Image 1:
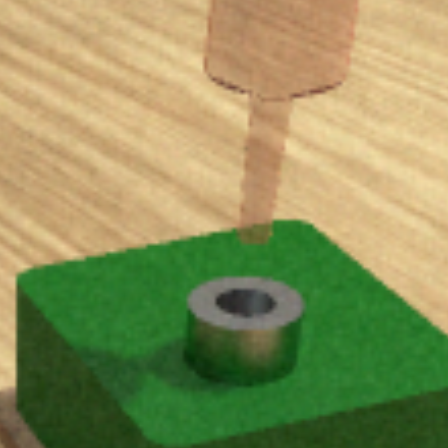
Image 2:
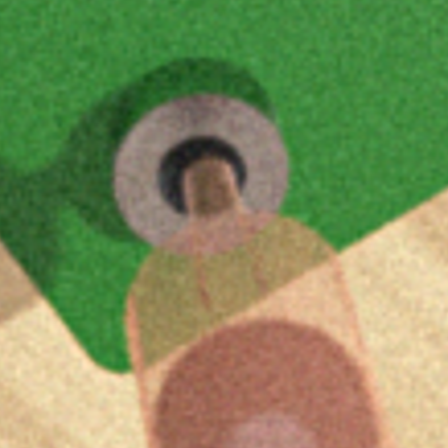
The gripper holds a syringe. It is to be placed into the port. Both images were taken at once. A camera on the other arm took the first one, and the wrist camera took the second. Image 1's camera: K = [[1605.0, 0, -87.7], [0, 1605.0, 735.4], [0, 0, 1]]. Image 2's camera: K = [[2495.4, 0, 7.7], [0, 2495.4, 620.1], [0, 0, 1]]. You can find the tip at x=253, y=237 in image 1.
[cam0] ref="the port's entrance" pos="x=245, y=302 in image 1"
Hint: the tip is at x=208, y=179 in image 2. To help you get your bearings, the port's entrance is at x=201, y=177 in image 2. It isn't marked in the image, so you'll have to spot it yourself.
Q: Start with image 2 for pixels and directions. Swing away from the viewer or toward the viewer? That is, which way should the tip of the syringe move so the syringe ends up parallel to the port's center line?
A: Away
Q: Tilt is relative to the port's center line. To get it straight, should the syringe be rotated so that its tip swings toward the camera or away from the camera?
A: Away from the camera
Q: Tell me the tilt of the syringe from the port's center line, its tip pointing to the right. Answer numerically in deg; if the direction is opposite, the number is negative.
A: -1
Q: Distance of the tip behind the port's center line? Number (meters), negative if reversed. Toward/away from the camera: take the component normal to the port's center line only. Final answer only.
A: -0.003
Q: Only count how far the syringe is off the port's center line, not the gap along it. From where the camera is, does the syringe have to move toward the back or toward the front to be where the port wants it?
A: back
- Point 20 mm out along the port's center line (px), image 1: x=260, y=164
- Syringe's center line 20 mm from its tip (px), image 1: x=271, y=96
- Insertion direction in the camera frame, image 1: [0.04, 0.74, 0.67]
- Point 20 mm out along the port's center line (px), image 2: x=219, y=275
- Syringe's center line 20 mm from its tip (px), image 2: x=233, y=290
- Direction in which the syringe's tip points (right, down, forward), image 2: [-0.04, -0.60, 0.80]
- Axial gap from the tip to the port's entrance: 0.008 m
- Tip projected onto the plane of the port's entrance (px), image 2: x=201, y=142
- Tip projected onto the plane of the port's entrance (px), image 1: x=247, y=291
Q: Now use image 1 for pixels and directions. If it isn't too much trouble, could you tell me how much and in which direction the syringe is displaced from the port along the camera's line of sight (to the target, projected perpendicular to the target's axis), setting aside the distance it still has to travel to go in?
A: 3 mm away from the camera
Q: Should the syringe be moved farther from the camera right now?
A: No
